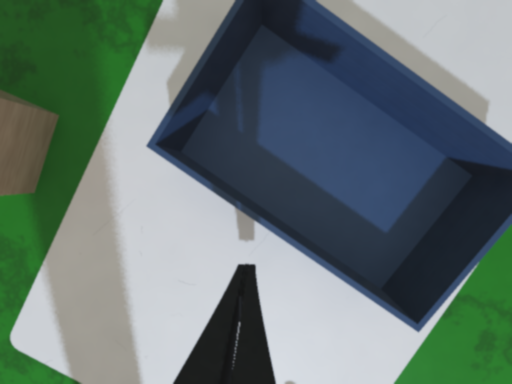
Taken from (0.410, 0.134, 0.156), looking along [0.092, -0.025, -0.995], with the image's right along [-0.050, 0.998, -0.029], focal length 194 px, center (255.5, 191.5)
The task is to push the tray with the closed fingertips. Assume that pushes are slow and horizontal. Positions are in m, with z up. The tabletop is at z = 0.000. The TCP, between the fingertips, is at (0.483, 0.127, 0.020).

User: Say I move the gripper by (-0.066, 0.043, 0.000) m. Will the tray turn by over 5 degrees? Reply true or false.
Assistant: false
